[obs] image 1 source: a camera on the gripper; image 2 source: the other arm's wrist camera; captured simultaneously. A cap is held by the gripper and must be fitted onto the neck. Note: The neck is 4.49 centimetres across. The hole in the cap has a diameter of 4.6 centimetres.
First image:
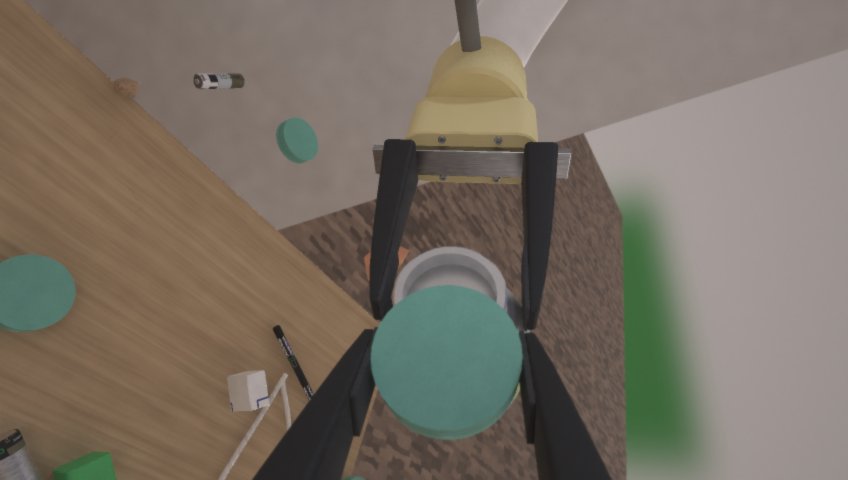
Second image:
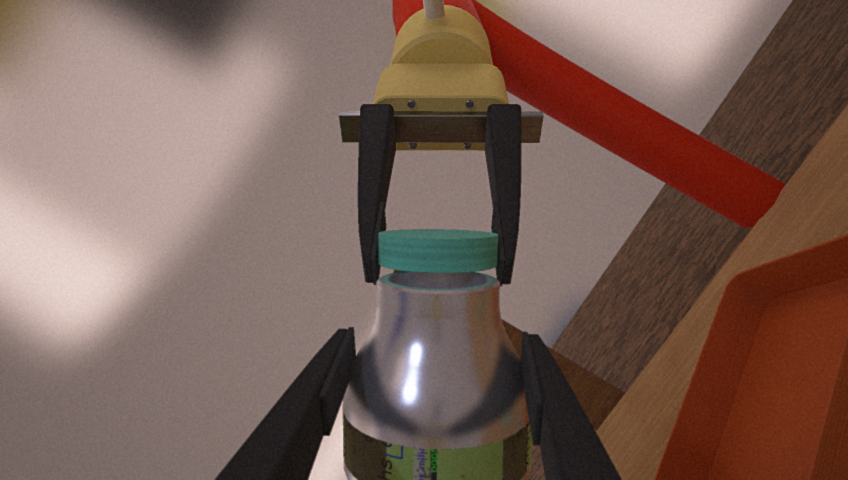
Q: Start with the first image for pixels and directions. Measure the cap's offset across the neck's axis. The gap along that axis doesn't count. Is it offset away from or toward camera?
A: Toward
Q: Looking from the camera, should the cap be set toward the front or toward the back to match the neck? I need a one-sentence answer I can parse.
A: It should be set toward the back.
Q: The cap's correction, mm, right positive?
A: 3 mm
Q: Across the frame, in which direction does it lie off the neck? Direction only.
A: left
